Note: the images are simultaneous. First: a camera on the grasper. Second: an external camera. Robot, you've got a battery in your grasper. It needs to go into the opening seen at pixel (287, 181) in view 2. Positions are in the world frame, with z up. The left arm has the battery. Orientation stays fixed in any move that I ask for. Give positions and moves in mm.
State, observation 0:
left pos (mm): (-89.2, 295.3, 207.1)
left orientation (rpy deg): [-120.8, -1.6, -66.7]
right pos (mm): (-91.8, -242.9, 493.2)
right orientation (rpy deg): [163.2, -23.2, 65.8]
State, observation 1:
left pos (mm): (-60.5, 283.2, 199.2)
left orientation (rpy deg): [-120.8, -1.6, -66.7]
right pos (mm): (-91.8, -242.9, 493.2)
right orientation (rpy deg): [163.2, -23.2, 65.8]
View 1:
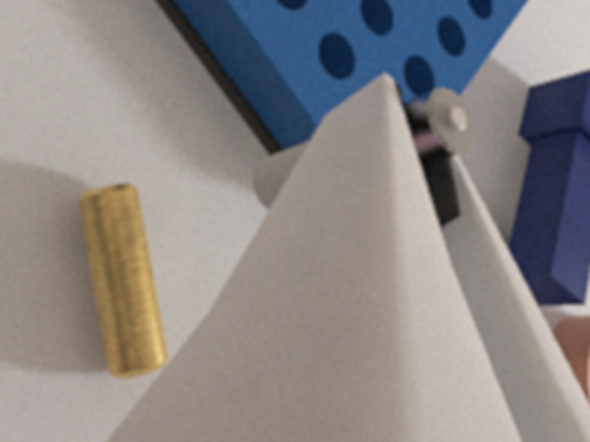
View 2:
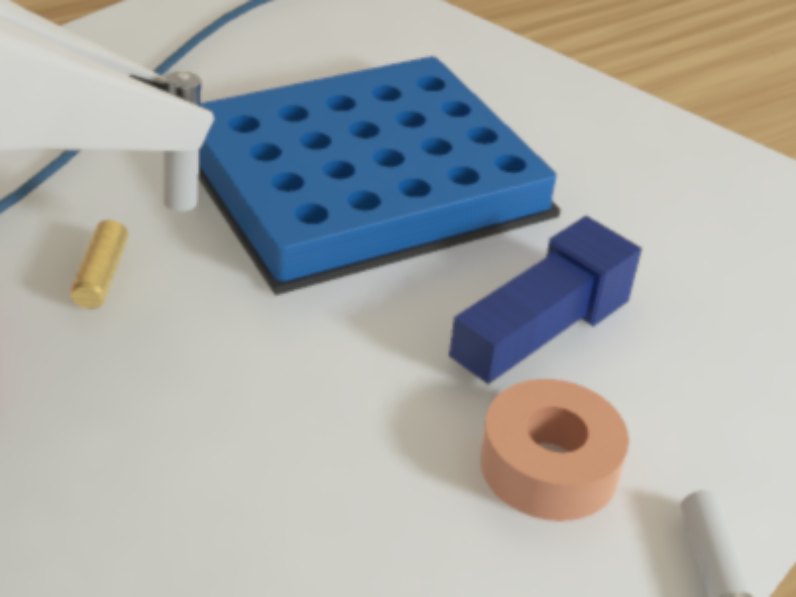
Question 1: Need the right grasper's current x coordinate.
-91.8 mm

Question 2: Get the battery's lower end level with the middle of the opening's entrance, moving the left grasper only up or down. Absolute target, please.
(-60.5, 283.2, 192.5)

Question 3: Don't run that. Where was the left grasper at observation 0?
(-89.2, 295.3, 207.1)
